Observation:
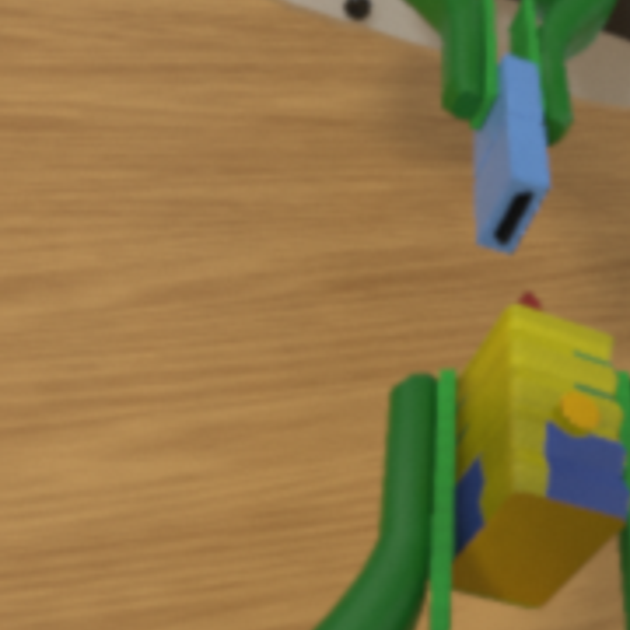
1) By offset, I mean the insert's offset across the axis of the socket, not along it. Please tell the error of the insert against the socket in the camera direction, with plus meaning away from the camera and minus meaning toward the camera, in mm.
+1 mm
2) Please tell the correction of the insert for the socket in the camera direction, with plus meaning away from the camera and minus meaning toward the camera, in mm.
-1 mm
